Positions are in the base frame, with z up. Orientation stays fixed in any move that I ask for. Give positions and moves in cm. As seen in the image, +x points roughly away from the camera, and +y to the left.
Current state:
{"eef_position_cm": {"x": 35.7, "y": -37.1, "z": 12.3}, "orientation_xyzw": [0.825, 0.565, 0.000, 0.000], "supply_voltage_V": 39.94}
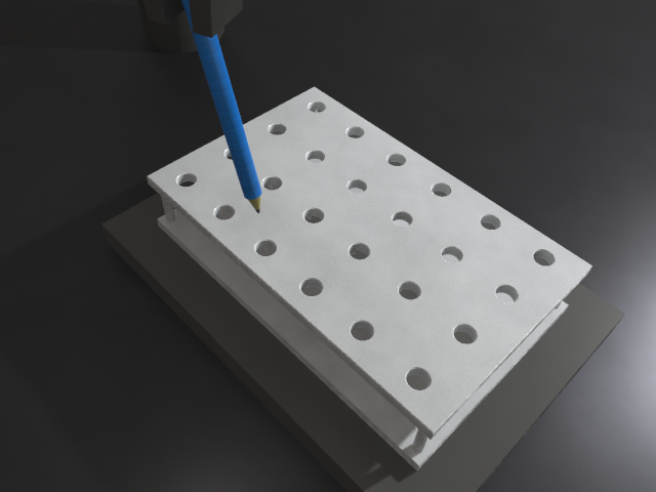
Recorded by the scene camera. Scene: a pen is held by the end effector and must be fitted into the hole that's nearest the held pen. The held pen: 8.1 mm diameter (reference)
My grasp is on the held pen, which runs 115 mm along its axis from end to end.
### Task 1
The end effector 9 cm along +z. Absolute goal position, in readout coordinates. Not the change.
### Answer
{"x": 35.7, "y": -37.1, "z": 21.3}
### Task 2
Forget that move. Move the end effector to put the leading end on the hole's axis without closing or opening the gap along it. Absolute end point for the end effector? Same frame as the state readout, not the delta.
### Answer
{"x": 35.4, "y": -37.4, "z": 12.3}
